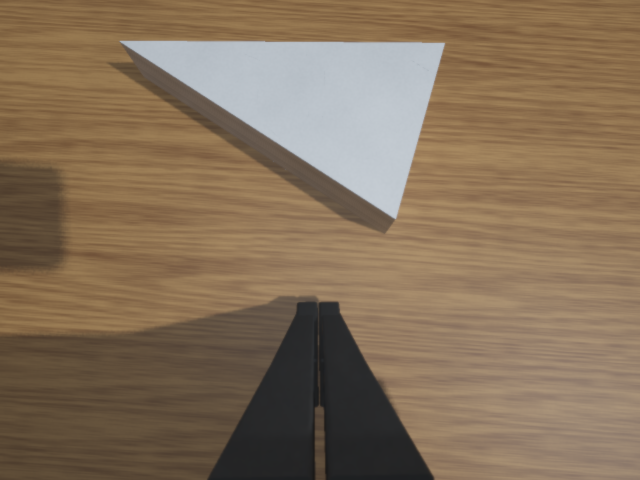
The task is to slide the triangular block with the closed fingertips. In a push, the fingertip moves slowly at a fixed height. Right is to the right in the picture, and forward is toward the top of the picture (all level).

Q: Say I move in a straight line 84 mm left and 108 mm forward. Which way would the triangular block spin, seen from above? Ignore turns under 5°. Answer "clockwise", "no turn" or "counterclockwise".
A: no turn

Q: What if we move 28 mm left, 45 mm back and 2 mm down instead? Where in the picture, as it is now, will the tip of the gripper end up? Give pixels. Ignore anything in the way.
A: (224, 477)

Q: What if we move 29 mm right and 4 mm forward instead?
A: (408, 309)
